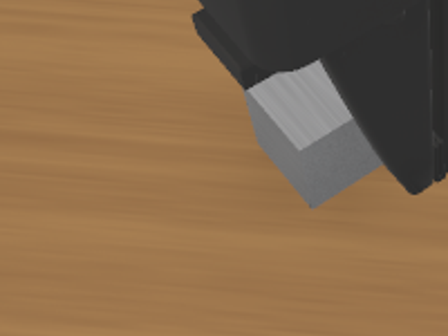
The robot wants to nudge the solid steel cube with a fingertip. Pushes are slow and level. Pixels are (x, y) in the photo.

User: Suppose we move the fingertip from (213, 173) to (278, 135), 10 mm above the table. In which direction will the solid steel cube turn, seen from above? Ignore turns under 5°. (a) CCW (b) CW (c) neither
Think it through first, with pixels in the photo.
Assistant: In the photo, it goes mostly right.
The center of mass is at (321, 120). Projected to the push's height, it's at (322, 127).
The push's line passes above the center of mass.
Pushing right, above the center of mass, turns it clockwise.
Answer: b
